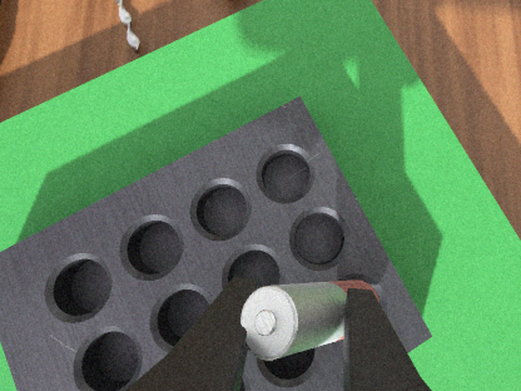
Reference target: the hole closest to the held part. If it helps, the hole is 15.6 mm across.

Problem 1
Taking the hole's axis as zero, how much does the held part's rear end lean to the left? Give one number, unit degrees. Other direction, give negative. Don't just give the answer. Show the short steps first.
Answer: Tip at (357, 306)
50 mm back along its center line: (267, 322)
If it were straight, that would be at (381, 335)
The difference has a component of 113.3 px to the left
At about 4.82 px/mm, that's 113.3 / 4.82 = 23.5 mm
Its rear end leans asin(23.5 / 50) = 28° that way, so its tip points to the right
Final answer: 28
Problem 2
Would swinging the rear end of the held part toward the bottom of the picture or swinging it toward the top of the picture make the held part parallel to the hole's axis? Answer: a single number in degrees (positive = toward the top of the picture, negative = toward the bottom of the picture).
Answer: -2
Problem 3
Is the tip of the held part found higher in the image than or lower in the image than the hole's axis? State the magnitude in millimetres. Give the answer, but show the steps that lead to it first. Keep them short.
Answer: Tip at (357, 306), hole at (355, 307)
Gap along the axis ≈ 5.1 mm
Pushed straight in, it lands at (355, 304)
Its miss has a component of 3.5 px toward the top of the picture
Scale that way ≈ 3.64 px/mm
Offset = 3.5 / 3.64 = 1.0 mm
Final answer: higher, 1.0 mm
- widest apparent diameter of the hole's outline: 57 px
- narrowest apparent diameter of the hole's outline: 51 px
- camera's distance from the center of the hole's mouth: 17.6 cm
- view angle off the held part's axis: 23°
